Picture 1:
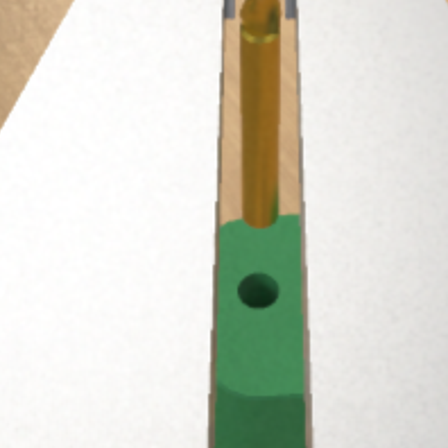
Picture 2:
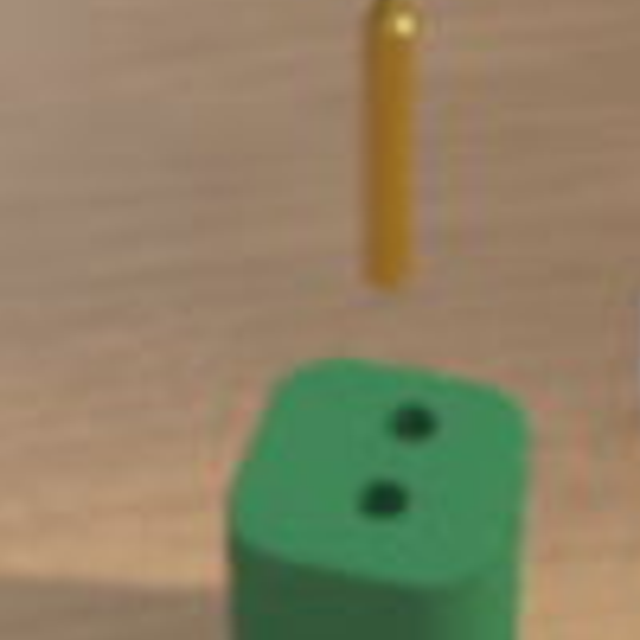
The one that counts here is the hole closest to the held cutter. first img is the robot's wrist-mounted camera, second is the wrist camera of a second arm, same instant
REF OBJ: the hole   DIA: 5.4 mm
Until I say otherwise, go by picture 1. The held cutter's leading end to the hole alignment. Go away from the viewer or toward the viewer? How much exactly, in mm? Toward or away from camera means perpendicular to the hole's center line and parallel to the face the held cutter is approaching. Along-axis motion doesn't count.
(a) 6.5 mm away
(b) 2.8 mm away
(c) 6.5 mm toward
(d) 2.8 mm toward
b
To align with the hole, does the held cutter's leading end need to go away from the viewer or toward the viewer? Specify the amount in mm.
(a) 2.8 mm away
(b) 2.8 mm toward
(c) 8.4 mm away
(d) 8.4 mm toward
a
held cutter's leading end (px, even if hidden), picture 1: (260, 215)
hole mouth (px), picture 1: (258, 290)
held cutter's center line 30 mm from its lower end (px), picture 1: (260, 34)
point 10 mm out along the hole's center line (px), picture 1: (258, 241)
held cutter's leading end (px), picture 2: (385, 278)
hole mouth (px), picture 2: (411, 423)
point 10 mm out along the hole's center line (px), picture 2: (412, 349)
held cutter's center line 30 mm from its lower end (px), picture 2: (387, 25)
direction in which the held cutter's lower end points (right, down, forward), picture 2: [0.04, 0.75, 0.66]
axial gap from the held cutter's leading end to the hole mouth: 18.5 mm
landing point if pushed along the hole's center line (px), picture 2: (384, 417)
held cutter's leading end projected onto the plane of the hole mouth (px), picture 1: (260, 309)
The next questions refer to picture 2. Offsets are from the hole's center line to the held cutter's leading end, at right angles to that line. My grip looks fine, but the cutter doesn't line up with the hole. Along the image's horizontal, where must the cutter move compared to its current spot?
To the right of it.
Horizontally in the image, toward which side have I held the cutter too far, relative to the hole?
The left.
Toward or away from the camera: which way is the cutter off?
Away from the camera
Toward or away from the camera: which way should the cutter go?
Toward the camera
